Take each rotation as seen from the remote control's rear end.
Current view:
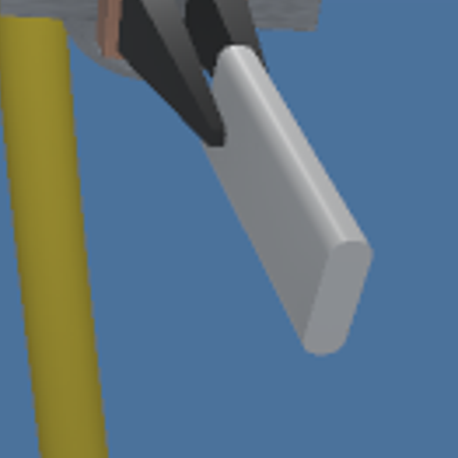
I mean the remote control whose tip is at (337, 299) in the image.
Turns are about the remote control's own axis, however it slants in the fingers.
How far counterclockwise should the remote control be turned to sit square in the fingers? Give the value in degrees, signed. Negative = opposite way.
-4.5
